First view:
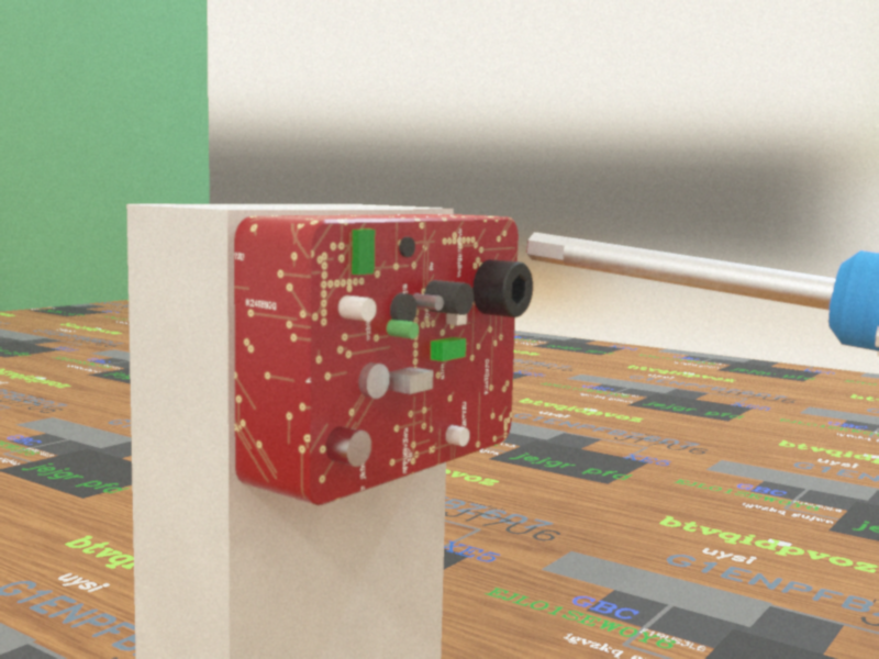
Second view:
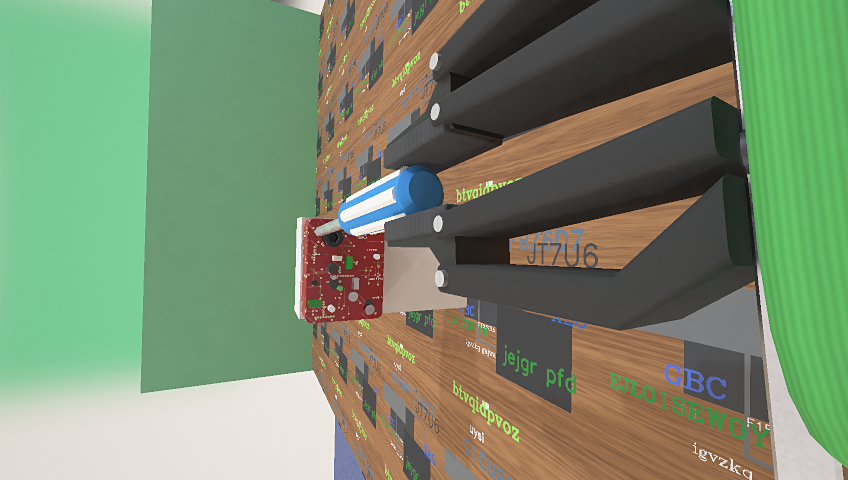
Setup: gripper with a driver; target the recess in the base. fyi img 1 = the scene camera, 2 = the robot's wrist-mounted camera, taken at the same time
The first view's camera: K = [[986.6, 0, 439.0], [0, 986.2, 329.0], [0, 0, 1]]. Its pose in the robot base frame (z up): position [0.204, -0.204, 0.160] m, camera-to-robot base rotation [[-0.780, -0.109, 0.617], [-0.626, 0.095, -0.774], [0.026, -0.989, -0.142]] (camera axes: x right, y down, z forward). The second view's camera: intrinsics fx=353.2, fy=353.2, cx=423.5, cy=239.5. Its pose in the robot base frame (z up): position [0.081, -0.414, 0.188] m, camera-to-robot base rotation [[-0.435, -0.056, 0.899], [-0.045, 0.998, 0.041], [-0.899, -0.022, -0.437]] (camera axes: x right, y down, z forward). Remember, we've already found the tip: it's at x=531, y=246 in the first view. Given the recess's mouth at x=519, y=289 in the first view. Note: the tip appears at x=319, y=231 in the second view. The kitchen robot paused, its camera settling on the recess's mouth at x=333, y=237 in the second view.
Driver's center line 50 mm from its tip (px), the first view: x=736, y=279
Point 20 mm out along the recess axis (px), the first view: x=592, y=297
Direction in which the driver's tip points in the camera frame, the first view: [-0.85, -0.19, 0.48]
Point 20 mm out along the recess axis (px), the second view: x=340, y=238
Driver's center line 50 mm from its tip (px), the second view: x=341, y=222
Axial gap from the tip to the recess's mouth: 0.6 mm
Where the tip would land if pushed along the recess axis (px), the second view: x=318, y=231
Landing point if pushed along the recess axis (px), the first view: x=529, y=245
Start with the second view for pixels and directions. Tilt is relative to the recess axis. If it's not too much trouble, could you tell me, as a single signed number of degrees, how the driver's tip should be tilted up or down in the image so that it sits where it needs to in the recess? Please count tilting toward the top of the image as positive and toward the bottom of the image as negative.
+6°
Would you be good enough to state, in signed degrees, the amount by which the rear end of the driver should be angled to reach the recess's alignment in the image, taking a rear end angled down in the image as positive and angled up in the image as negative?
+6°
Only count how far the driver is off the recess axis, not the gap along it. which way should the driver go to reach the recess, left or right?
right
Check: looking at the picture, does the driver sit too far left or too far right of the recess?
Too far left
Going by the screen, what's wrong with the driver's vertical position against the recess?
It's high
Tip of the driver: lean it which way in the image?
Right
